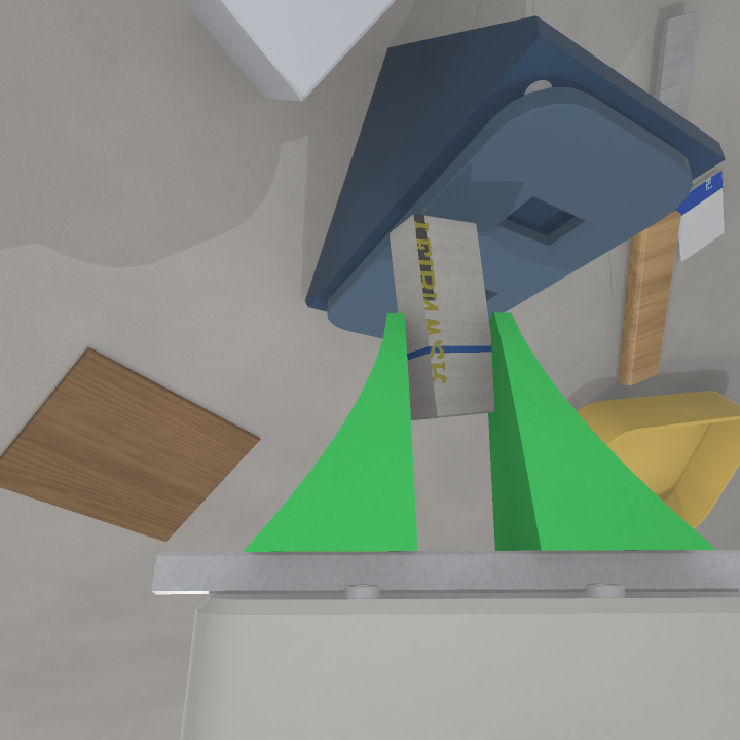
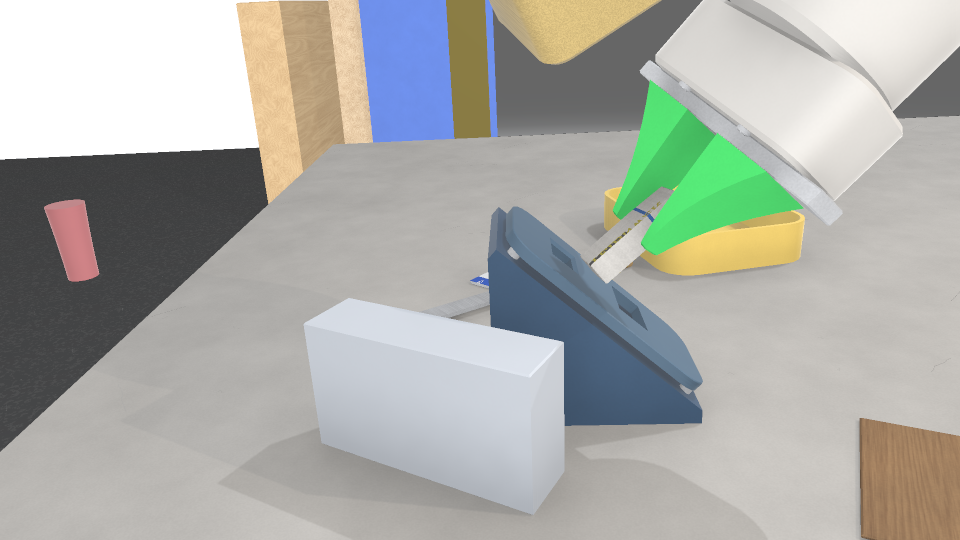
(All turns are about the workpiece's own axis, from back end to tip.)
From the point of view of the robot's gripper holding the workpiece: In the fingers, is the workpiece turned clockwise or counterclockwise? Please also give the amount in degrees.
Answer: clockwise, 28°
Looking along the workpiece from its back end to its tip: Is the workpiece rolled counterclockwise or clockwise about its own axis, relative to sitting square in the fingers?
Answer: clockwise
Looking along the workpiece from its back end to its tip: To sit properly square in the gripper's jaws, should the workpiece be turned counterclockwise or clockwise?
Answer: counterclockwise
